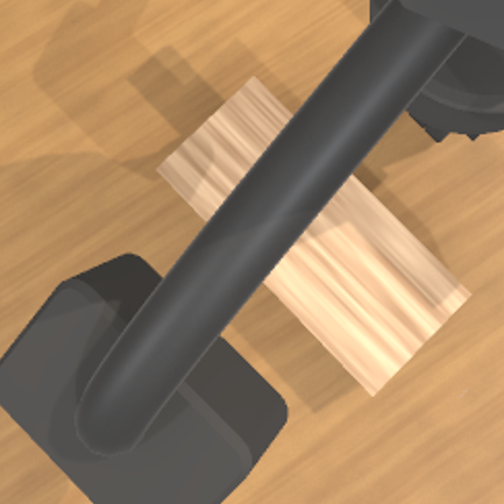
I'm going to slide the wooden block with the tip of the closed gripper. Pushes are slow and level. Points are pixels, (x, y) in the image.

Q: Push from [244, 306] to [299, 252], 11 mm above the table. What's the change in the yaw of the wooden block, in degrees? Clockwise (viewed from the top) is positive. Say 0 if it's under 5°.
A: 0
